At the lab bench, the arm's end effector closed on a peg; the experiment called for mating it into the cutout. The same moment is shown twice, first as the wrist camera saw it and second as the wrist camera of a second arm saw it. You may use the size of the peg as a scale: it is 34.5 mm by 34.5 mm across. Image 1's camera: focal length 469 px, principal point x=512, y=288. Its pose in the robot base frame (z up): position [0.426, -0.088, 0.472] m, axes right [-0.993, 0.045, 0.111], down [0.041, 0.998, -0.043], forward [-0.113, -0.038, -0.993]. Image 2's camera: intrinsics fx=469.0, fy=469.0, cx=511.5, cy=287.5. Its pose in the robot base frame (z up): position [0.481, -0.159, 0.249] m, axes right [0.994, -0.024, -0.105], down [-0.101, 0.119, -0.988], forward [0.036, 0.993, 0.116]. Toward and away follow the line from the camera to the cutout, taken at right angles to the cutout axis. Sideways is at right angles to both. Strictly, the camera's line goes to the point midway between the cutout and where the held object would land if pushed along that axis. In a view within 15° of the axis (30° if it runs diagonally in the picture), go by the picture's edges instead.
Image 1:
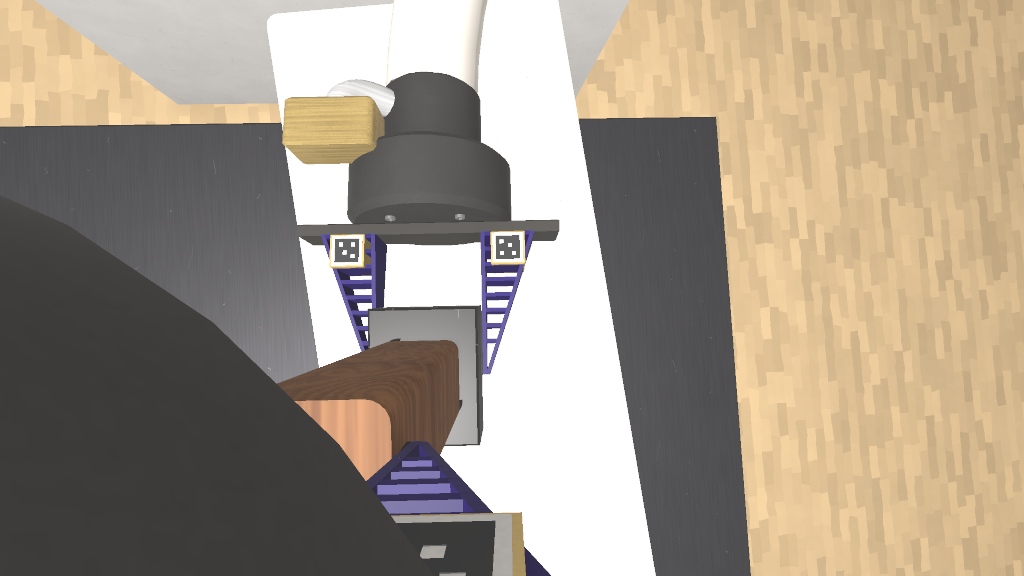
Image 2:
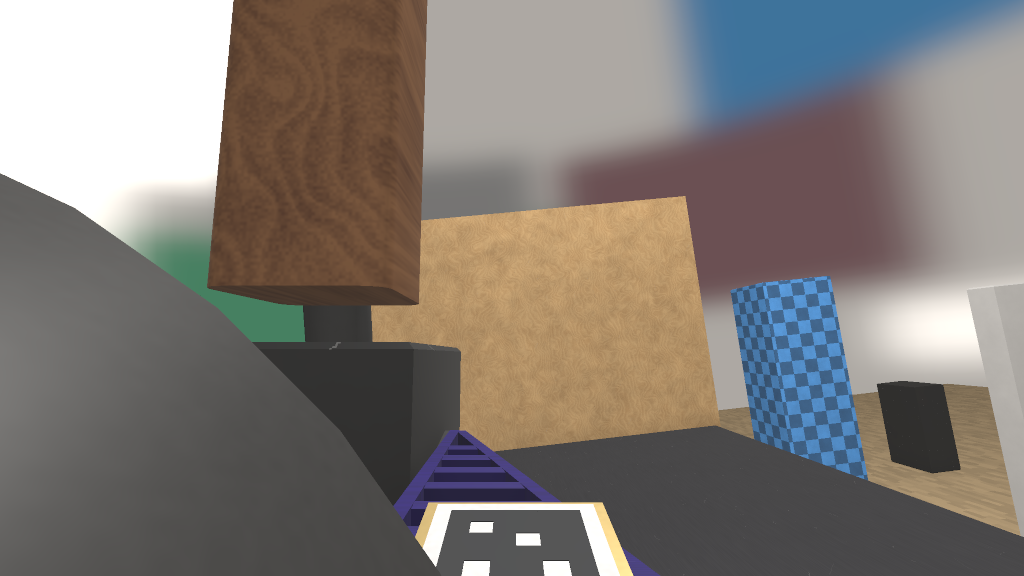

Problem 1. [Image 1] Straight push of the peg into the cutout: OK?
Yes. It's lined up and straight, so guide it straight in.
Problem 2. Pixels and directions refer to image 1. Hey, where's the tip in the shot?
x=419, y=380
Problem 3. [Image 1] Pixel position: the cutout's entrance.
x=423, y=376
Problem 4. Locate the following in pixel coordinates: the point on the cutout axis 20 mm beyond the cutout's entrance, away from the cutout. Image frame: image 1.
x=415, y=384
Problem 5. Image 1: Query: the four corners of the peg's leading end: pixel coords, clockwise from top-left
x=379, y=341, x=458, y=339, x=459, y=419, x=380, y=421
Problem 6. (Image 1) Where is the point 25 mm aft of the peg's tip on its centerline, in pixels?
x=407, y=392
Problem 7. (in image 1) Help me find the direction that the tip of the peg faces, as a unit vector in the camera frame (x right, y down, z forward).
[-0.01, 0.02, 1.00]
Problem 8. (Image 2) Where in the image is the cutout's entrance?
x=324, y=345
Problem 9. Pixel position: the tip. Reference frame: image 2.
x=327, y=297
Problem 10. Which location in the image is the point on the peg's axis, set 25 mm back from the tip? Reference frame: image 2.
x=333, y=186
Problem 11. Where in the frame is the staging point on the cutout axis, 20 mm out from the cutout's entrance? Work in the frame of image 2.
x=330, y=253
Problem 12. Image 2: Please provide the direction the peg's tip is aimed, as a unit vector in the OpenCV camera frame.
[0.00, 0.99, -0.14]
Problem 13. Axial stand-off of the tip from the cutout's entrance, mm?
10.4 mm
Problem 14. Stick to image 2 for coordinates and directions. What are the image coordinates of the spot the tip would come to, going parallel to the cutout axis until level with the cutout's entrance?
x=324, y=345
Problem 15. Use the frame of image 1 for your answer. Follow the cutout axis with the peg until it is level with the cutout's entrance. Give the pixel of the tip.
x=423, y=376
